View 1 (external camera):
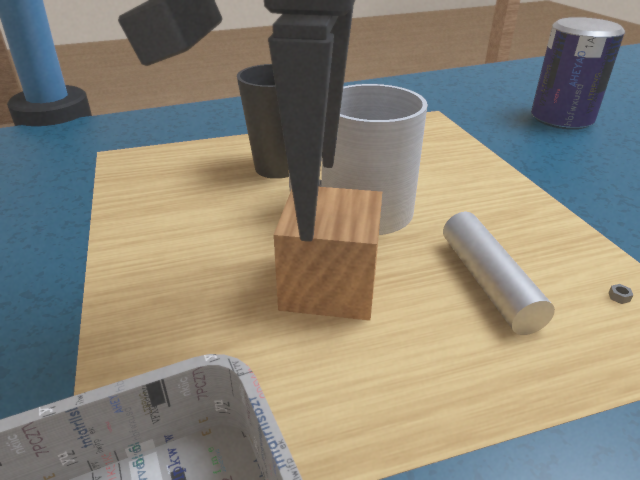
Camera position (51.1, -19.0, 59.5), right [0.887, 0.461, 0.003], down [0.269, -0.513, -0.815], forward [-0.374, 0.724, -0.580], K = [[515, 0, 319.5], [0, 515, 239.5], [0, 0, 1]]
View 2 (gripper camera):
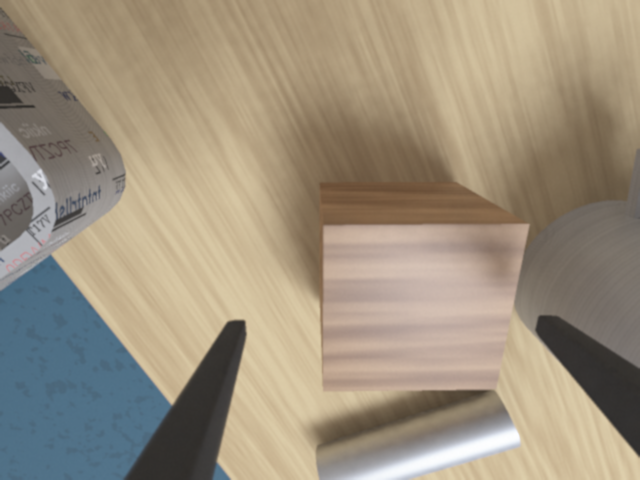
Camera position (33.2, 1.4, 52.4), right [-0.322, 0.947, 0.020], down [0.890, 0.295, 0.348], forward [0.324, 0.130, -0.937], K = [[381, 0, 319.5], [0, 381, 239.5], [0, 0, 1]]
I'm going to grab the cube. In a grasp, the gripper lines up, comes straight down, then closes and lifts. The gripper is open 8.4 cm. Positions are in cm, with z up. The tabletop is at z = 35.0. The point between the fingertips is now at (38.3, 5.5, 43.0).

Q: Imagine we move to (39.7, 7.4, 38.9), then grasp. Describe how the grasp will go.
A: It's held firmly, and lifts cleanly.
